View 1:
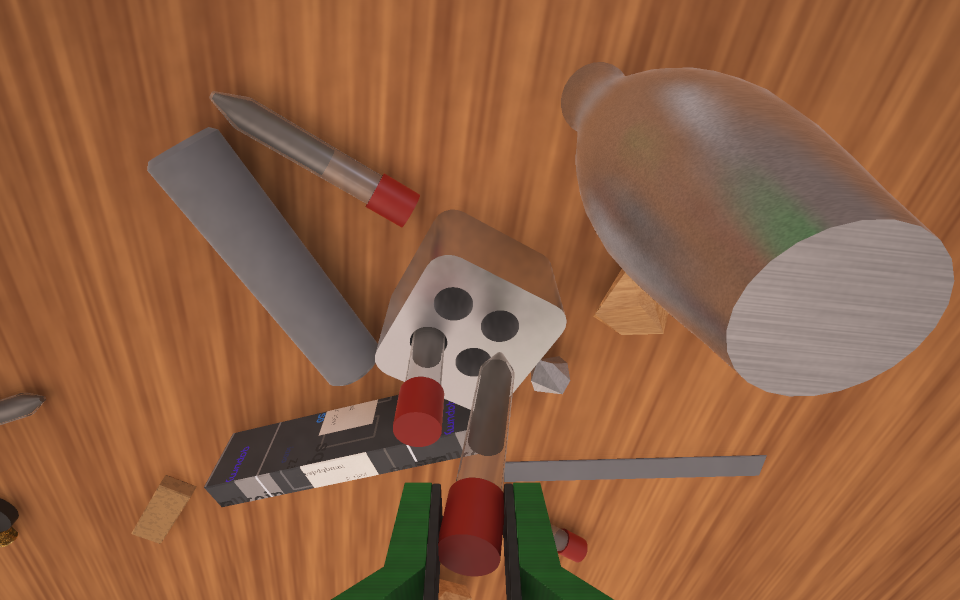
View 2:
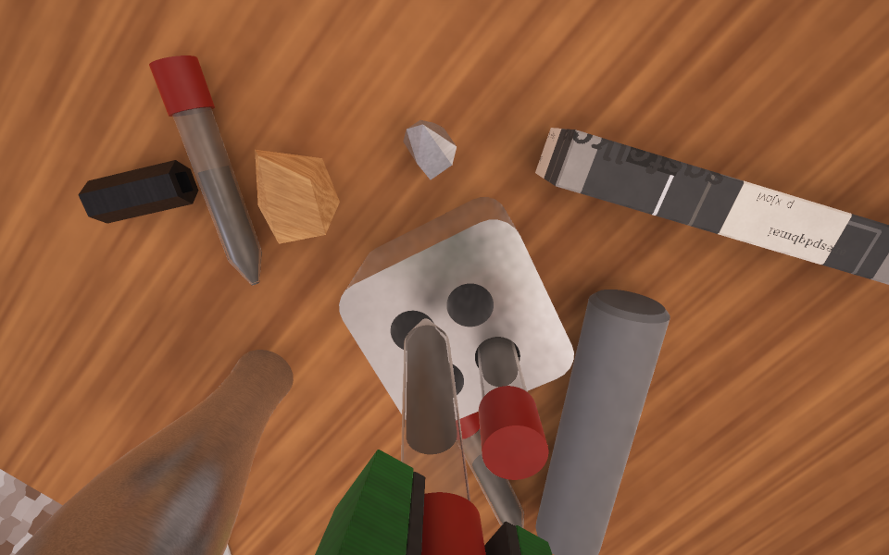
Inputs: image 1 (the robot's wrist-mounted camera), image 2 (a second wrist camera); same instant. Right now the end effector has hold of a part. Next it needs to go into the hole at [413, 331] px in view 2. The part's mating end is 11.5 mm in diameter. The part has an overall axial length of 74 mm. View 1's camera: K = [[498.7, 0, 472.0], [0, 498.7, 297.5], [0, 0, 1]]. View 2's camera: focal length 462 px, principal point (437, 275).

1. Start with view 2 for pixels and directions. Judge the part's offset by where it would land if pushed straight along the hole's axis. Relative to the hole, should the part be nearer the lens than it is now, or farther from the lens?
Farther
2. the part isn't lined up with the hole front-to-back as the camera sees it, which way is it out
forward, toward the camera
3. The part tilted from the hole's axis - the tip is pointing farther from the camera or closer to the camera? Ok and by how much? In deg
closer, 6.1°
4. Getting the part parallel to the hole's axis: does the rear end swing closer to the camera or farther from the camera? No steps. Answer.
closer
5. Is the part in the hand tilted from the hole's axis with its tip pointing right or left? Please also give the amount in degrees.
left, 5.9°
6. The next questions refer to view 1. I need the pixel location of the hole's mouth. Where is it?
(499, 326)
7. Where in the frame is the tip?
(499, 355)
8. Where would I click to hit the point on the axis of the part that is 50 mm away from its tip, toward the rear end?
(481, 468)
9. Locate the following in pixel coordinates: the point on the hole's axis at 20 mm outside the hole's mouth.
(502, 363)
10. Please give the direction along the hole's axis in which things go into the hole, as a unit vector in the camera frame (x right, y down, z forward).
[0.00, -0.53, 0.85]
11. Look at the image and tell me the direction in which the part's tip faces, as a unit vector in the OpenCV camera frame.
[0.14, -0.47, 0.87]
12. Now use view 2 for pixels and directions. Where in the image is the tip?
(425, 323)
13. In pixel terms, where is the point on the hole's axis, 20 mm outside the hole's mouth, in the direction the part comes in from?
(406, 366)
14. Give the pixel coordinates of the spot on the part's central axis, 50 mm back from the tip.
(433, 474)
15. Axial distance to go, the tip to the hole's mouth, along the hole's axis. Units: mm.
7.0 mm
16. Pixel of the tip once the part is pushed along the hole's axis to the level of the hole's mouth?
(427, 312)
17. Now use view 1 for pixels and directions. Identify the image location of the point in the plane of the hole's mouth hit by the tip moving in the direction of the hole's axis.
(498, 343)
